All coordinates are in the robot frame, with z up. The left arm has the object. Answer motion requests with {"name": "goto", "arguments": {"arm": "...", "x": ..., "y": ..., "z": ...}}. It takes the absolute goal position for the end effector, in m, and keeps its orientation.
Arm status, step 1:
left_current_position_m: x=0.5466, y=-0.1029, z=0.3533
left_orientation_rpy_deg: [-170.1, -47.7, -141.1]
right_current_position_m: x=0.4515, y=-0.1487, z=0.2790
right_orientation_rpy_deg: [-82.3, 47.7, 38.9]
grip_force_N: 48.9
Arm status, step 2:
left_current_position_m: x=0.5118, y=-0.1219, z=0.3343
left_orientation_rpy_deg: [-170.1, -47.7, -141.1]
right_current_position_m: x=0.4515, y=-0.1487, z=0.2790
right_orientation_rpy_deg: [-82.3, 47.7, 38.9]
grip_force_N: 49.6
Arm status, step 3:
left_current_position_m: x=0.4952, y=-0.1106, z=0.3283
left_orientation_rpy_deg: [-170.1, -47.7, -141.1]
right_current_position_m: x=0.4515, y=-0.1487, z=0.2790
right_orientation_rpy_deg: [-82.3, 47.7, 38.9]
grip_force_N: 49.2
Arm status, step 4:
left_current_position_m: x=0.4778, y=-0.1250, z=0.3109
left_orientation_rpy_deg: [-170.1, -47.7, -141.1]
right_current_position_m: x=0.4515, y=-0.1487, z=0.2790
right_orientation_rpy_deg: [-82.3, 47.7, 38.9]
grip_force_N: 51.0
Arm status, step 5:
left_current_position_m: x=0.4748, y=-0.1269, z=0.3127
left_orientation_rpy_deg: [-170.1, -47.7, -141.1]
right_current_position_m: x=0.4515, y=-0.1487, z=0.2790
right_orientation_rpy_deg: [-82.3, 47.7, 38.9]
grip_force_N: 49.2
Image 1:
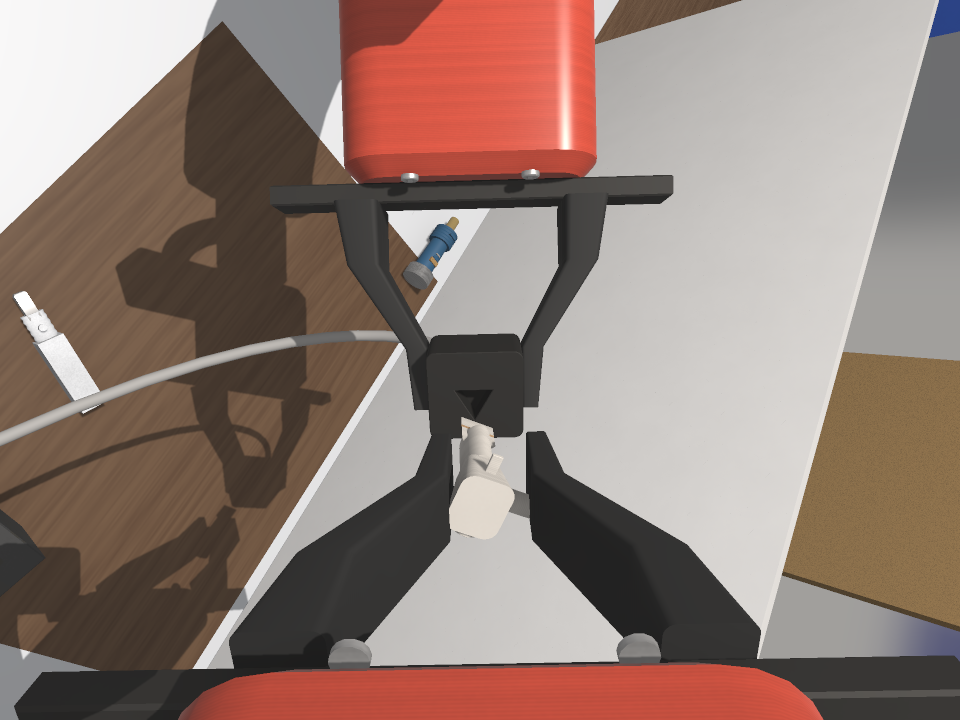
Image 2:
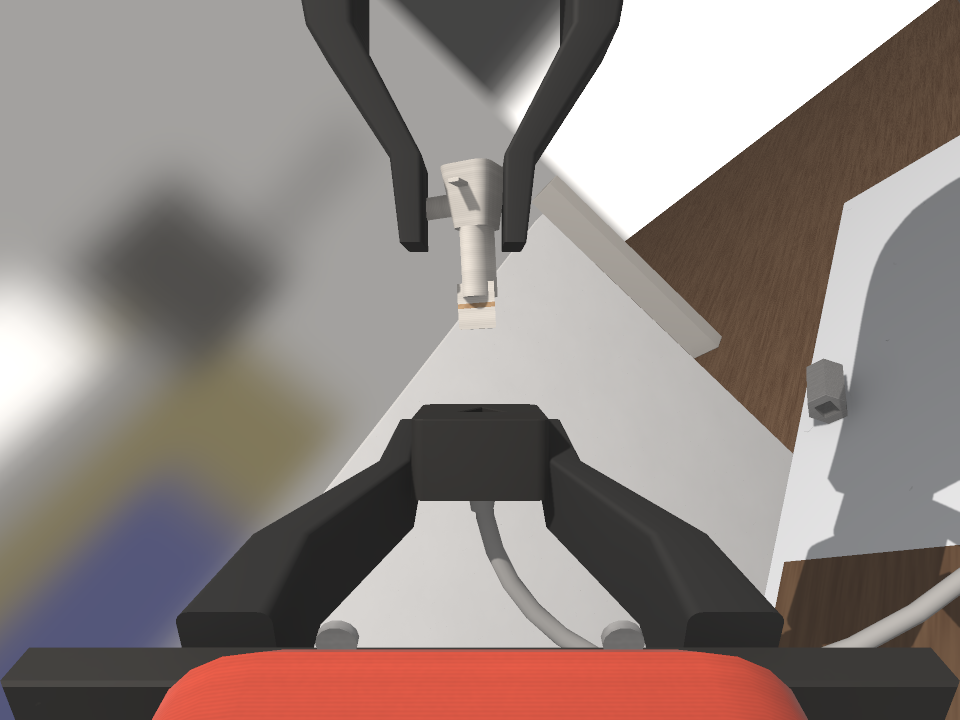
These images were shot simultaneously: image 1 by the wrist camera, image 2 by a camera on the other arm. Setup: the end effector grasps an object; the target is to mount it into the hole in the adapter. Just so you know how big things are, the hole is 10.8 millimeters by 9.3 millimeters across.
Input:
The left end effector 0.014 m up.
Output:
{"name": "goto", "arguments": {"arm": "left", "x": 0.4748, "y": -0.1269, "z": 0.3267}}
